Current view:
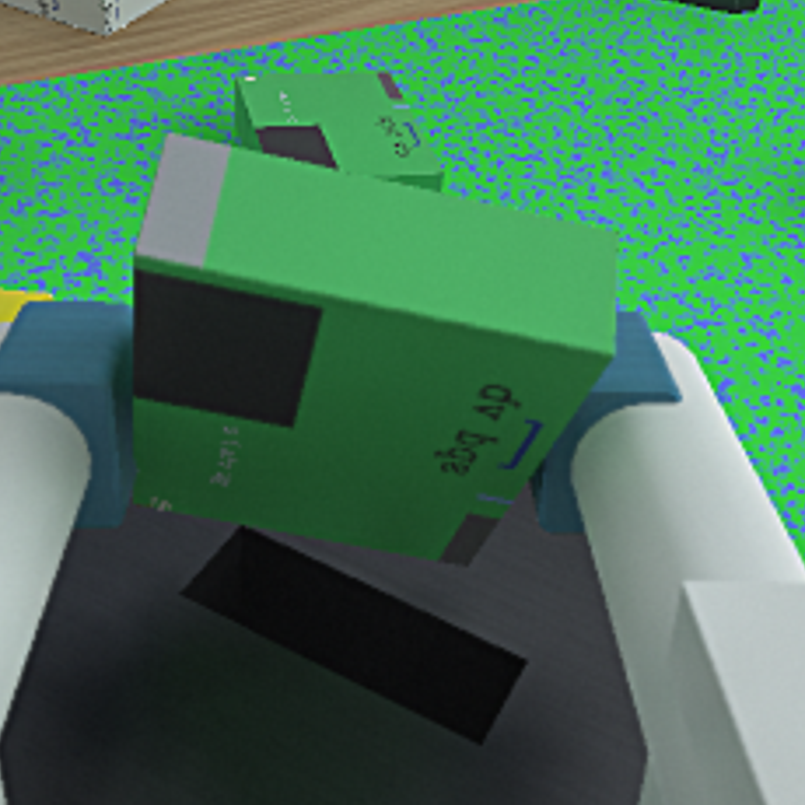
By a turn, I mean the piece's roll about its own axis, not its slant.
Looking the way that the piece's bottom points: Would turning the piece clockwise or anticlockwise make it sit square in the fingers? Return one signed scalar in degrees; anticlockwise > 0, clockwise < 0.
7
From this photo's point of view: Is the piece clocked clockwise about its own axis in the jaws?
yes
